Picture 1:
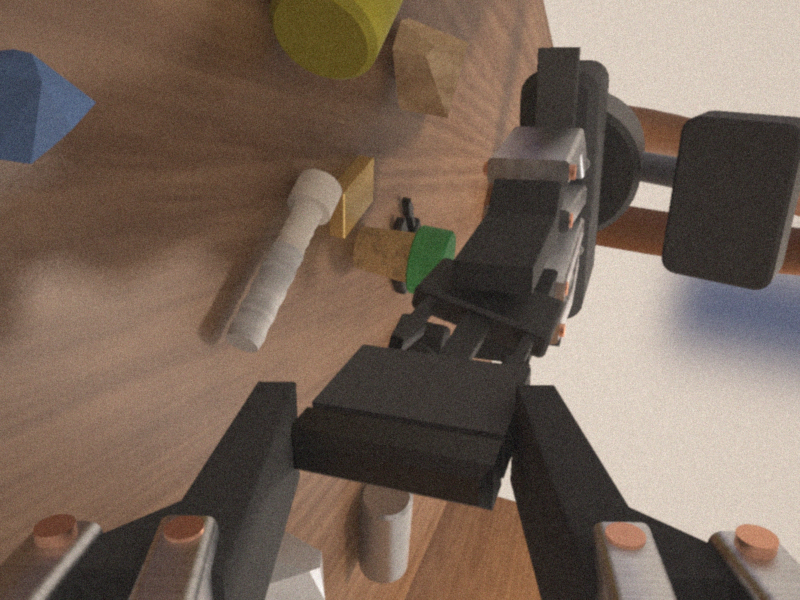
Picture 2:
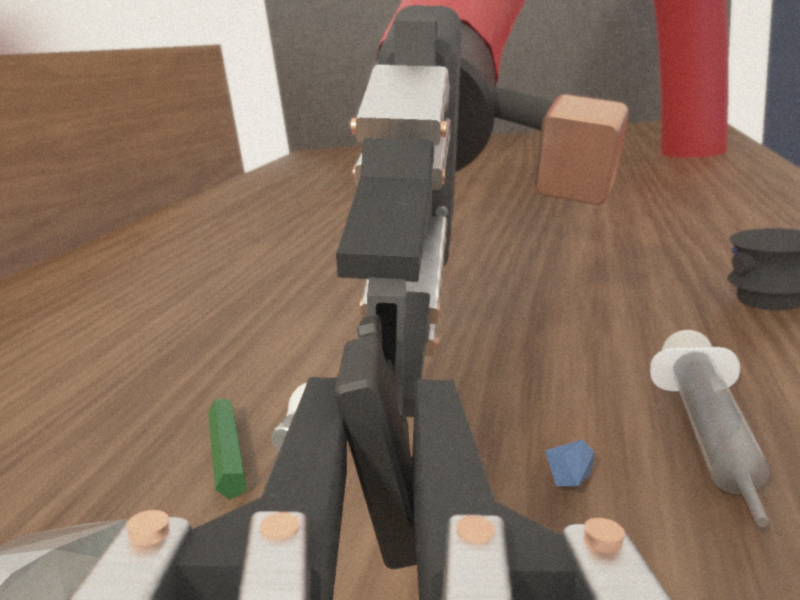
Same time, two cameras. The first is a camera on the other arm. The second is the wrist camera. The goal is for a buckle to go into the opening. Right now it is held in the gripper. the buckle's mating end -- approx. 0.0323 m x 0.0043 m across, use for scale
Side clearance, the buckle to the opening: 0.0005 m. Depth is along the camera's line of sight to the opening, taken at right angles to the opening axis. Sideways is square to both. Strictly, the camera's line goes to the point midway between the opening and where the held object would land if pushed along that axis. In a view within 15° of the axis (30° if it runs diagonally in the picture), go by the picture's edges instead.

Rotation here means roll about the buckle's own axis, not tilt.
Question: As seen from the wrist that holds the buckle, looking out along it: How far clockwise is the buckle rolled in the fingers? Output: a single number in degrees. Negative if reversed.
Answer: -15.7
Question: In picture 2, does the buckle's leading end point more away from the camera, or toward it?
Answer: away
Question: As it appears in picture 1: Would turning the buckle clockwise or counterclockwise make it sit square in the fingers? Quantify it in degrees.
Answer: counterclockwise, 15.7 degrees
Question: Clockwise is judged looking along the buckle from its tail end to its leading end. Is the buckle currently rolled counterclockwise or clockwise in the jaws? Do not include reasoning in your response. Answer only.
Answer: counterclockwise
